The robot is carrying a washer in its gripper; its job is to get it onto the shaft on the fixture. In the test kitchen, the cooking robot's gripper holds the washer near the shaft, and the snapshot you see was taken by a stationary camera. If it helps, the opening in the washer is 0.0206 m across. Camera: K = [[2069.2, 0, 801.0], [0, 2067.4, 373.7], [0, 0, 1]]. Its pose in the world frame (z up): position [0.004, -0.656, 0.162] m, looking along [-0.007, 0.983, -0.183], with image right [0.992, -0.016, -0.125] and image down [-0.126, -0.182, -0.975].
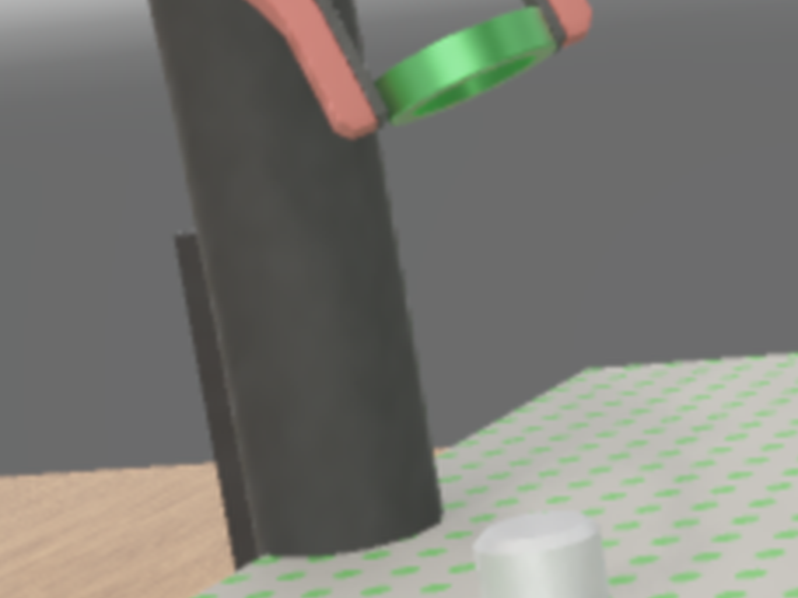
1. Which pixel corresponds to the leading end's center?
(474, 85)

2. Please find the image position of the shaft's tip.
(534, 525)

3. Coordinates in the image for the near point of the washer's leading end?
(469, 76)

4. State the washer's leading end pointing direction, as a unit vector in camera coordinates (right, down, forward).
[0.43, 0.90, 0.08]

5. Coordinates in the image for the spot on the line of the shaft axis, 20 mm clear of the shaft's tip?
(516, 402)

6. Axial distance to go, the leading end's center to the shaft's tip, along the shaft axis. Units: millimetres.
69.5 mm

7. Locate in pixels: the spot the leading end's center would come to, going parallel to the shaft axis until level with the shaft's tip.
(543, 531)

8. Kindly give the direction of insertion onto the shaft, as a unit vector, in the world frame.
[0.00, 0.00, -1.00]

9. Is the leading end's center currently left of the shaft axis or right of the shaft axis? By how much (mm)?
Right, 1.1 mm

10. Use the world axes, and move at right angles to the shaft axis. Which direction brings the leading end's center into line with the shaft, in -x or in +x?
-x

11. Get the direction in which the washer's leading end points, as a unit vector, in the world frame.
[0.32, -0.10, -0.94]

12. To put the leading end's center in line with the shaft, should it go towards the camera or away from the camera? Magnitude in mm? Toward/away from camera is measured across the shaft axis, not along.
Hard to tell from this view: somewhere between 3.0 mm away and 13.0 mm away. A closer look or another angle would help.

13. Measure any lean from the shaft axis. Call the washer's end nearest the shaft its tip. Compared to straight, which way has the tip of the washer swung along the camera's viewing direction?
Toward the camera

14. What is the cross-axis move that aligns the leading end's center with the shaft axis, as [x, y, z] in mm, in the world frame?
[-1.8, 4.8, 0.0]
